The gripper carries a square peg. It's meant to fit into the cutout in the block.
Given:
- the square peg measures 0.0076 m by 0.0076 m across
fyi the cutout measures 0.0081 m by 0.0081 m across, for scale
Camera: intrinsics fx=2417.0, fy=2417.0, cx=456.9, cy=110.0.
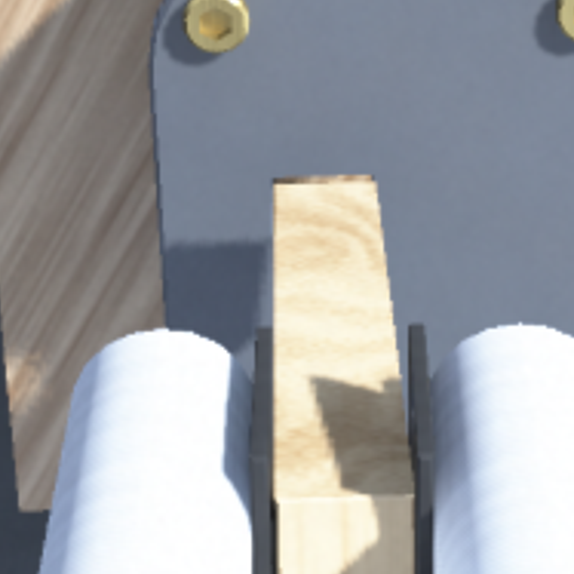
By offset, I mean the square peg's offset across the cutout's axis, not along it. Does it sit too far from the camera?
No.
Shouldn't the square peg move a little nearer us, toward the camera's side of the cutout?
No
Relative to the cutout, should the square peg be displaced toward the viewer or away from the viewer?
Away from the viewer
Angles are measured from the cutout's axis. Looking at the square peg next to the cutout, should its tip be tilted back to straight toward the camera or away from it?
Its tip should be tilted back toward the camera.
